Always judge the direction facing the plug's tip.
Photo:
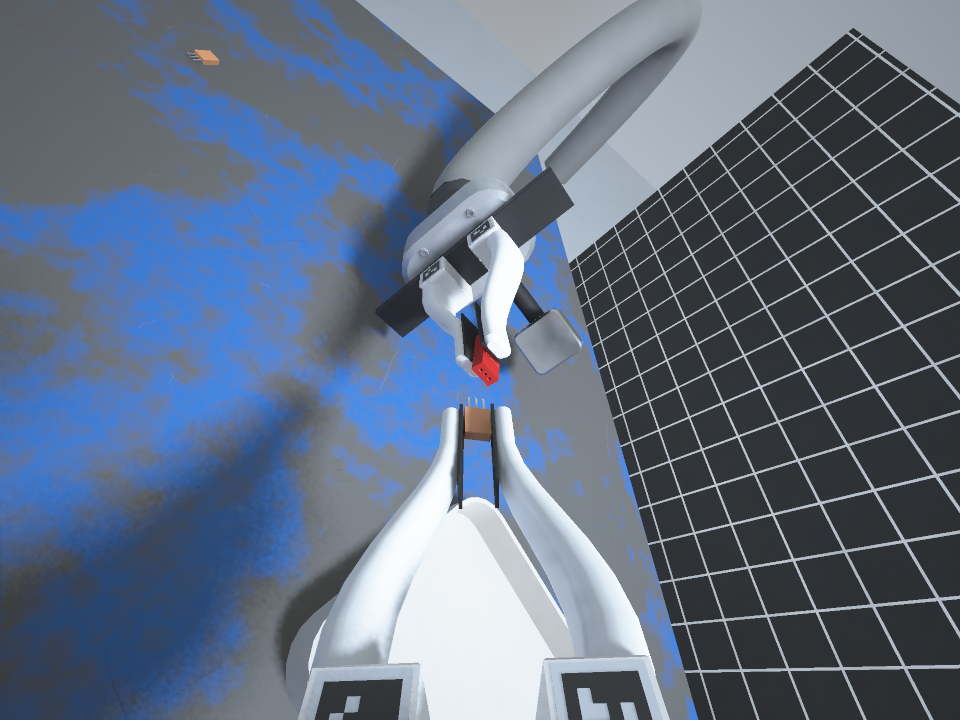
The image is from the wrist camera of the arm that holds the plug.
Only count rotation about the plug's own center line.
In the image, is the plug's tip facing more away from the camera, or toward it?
Away
